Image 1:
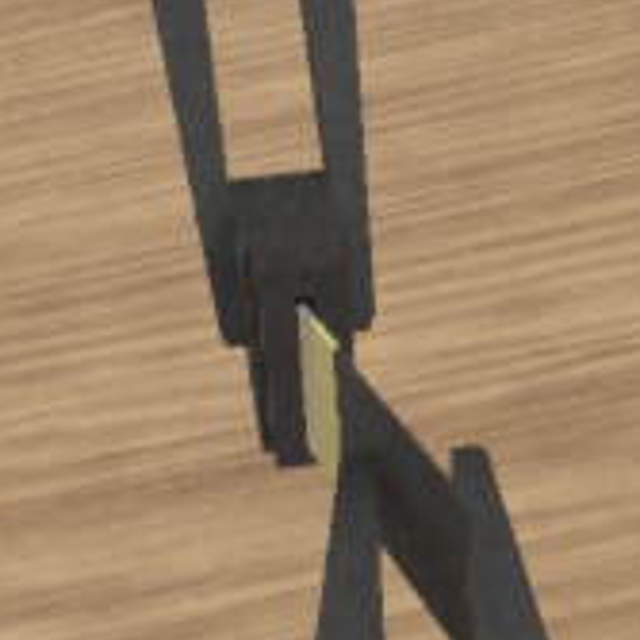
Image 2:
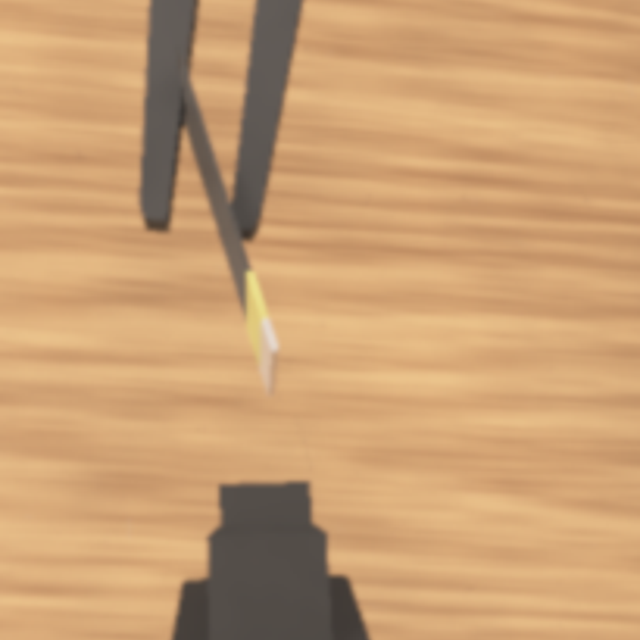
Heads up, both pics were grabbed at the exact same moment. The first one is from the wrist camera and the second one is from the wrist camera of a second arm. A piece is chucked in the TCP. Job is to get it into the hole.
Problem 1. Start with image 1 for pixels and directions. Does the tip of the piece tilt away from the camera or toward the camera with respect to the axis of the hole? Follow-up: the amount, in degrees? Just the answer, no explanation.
Toward, 4 deg
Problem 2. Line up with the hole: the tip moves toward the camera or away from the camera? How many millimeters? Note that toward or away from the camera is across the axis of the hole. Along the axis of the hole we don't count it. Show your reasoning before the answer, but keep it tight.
Image 1: tip at x=306, y=378, hole at x=309, y=370
Image 2: tip at x=273, y=375, hole at x=262, y=500
Let g be the gap along the axis, d the offset away from image 1's camera, and s the offset to the right in image 1
s ≈ -0.6 mm
In image 1 it looks 0.7 mm out along the axis: 0.52 g + 0.86 d = 0.7
In image 2 it looks 15.4 mm out along the axis: 0.99 g - 0.14 d + 0.02 s = 15.4
Solving: g = 14.4 mm, d = -7.9 mm
So: Away, 7.9 mm
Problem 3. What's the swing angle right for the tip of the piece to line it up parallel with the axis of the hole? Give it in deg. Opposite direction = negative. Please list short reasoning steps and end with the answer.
Tip at x=306, y=378
30 mm back along its center line: x=421, y=526
If it were straight, that would be at x=346, y=535
The difference has a component of 76.1 px right
At about 10.24 px/mm, that's 76.1 / 10.24 = 7.4 mm
Its rear end leans asin(7.4 / 30) = 14° that way, so its tip points left
So: 14
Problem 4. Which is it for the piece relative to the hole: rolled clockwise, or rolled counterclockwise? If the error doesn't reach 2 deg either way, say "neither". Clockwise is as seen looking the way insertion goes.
neither
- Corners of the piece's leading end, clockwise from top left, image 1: x=297, y=306, x=304, y=304, x=314, y=444, x=308, y=446
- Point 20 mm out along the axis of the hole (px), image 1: x=332, y=457
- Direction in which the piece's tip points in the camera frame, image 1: [-0.43, -0.48, 0.77]
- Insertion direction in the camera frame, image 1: [-0.18, -0.50, 0.85]
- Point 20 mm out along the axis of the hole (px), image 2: x=256, y=349
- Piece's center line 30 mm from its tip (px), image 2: x=204, y=159
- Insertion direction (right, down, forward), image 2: [0.03, 0.99, -0.14]
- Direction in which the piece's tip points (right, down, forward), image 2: [0.28, 0.94, -0.18]
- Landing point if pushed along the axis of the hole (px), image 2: x=277, y=490
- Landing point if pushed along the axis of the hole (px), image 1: x=291, y=319
